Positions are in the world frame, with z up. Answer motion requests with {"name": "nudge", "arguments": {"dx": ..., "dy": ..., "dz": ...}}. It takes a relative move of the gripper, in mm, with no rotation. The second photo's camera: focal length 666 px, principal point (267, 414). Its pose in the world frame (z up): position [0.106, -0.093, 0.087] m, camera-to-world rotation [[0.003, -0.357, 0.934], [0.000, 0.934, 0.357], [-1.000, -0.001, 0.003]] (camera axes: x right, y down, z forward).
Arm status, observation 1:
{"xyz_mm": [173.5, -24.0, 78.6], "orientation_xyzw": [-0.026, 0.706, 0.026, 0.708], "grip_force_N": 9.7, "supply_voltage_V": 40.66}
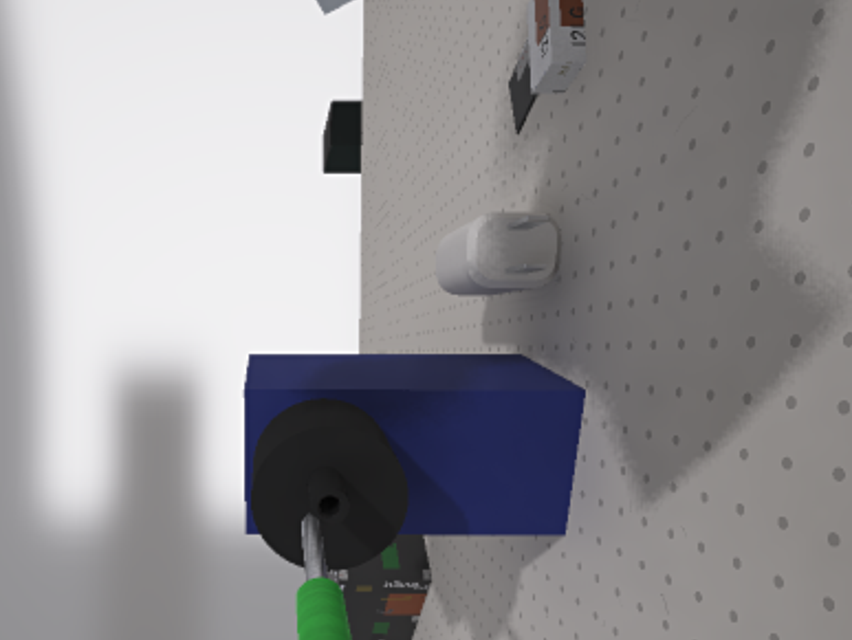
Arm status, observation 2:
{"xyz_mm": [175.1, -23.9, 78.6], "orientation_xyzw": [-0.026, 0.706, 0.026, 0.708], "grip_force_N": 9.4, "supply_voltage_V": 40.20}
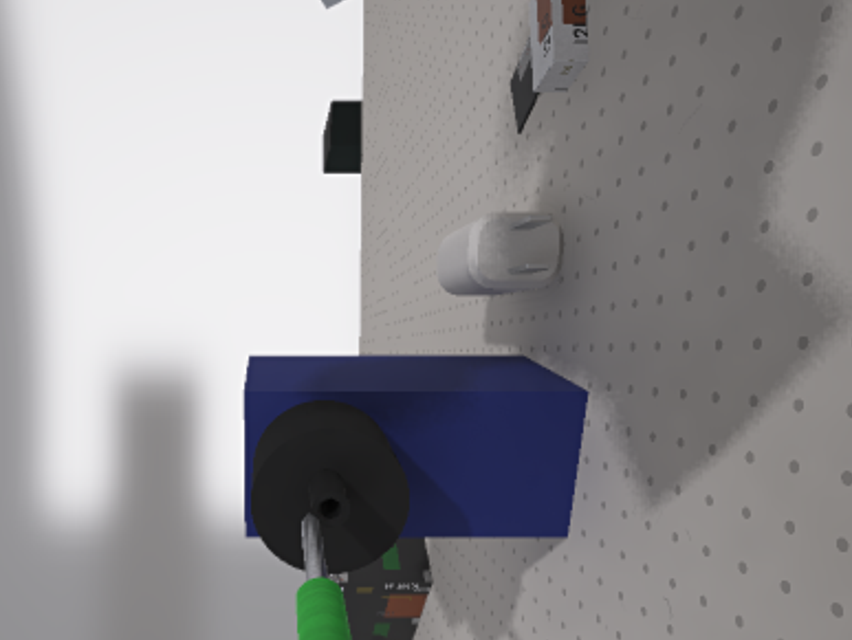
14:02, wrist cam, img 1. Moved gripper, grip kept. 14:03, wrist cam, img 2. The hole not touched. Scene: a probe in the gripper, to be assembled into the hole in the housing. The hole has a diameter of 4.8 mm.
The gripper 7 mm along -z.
{"name": "nudge", "arguments": {"dx": 0.0, "dy": 0.0, "dz": -7.0}}

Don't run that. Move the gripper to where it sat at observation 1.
{"name": "nudge", "arguments": {"dx": -1.6, "dy": -0.1, "dz": 0.0}}

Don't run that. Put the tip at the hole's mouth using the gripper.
{"name": "nudge", "arguments": {"dx": 1.1, "dy": -0.2, "dz": -5.0}}
